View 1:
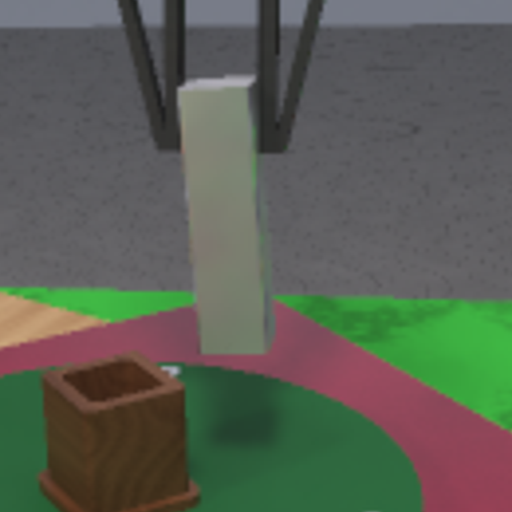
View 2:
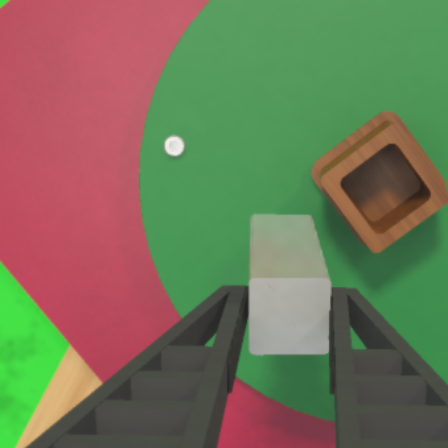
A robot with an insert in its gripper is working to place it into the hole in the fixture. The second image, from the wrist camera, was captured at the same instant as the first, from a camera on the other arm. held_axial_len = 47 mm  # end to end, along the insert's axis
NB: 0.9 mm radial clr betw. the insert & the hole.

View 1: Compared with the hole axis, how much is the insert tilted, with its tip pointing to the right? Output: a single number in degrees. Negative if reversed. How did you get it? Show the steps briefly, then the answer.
Tip at (238, 343)
30 mm back along its center line: (225, 181)
If it were straight, that would be at (235, 184)
The difference has a component of 8.9 px to the left
At about 5.72 px/mm, that's 8.9 / 5.72 = 1.6 mm
Its rear end leans asin(1.6 / 30) = 3° that way, so its tip points to the right
Answer: 3
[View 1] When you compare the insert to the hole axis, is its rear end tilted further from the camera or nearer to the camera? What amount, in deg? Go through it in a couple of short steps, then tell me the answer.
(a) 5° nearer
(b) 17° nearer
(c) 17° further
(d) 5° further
If it were straight, the insert would be seen about 67° from end-on
It's seen about 72° from end-on
Its rear end leans 72 - 67 = 5° further from the camera, so its tip points nearer to the camera
Answer: d
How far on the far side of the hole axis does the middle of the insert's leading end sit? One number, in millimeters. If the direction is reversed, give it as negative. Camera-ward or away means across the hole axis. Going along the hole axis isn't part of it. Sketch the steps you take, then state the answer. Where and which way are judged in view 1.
Tip at (238, 343), hole at (112, 380)
Gap along the axis ≈ 3.1 mm
Pushed straight in, it lands at (238, 358)
Its miss has a component of 16.7 px further from the camera
Scale that way ≈ 2.24 px/mm
Offset = 16.7 / 2.24 = 7.5 mm
Answer: 7.5
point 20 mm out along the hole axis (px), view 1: (106, 274)
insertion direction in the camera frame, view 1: [0.04, 0.93, 0.37]
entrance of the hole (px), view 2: (385, 189)
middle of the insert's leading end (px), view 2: (281, 244)
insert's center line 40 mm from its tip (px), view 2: (288, 302)
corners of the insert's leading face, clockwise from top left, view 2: (250, 214), (312, 214), (311, 274), (250, 274)
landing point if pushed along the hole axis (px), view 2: (281, 242)
